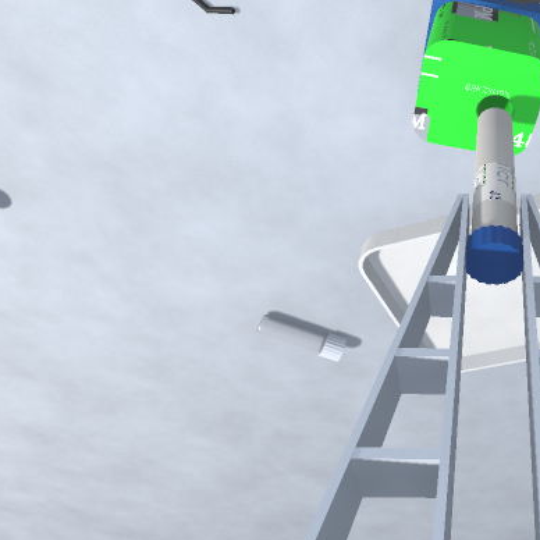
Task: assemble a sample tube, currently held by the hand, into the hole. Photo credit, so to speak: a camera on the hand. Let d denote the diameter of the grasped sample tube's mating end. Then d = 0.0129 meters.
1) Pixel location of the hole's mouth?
(495, 111)
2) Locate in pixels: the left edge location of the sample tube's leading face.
(479, 120)
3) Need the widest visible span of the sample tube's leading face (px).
31 px
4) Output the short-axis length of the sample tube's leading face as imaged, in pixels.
26 px
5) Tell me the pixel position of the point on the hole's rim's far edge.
(495, 126)
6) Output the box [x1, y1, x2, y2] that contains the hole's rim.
[477, 95, 513, 126]
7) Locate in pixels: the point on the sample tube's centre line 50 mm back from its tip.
(494, 218)
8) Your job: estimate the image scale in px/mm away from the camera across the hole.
2.1
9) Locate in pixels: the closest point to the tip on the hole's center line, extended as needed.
(495, 126)
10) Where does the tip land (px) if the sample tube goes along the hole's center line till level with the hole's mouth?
(495, 106)
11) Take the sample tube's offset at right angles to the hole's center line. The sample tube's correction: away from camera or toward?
Away from the camera.
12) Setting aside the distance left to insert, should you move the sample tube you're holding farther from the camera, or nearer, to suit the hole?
Farther
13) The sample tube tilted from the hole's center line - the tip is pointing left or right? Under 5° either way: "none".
none
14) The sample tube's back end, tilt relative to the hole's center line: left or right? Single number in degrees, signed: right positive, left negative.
0
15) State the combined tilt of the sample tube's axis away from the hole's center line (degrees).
0°
